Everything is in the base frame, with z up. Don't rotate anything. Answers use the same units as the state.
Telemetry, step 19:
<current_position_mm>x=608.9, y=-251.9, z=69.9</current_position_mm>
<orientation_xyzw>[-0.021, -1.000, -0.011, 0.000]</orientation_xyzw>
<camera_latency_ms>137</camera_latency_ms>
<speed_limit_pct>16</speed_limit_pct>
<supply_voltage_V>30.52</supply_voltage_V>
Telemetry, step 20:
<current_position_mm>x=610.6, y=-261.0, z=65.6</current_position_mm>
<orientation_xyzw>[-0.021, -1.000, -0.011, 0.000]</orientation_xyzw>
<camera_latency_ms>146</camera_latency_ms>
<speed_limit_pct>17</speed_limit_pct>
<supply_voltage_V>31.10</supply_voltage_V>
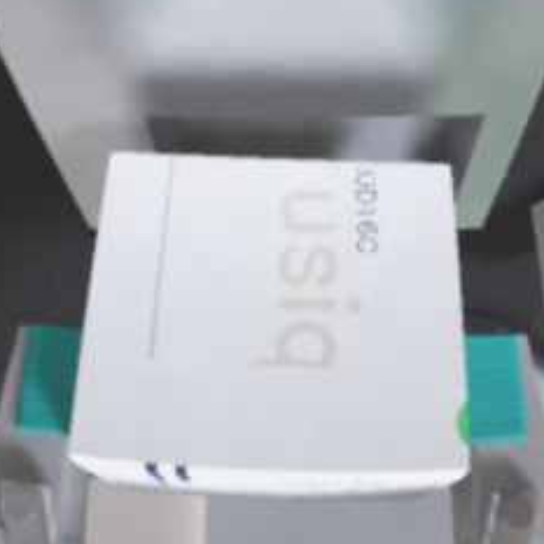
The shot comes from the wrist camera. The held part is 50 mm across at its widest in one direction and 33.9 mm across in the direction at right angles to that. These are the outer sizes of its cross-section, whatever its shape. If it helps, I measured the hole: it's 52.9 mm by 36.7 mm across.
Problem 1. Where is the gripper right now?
x=610.6, y=-261.0, z=65.6
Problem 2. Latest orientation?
[-0.021, -1.000, -0.011, 0.000]
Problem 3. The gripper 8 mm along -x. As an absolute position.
x=602.6, y=-261.0, z=65.6
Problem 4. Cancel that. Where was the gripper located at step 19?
x=608.9, y=-251.9, z=69.9
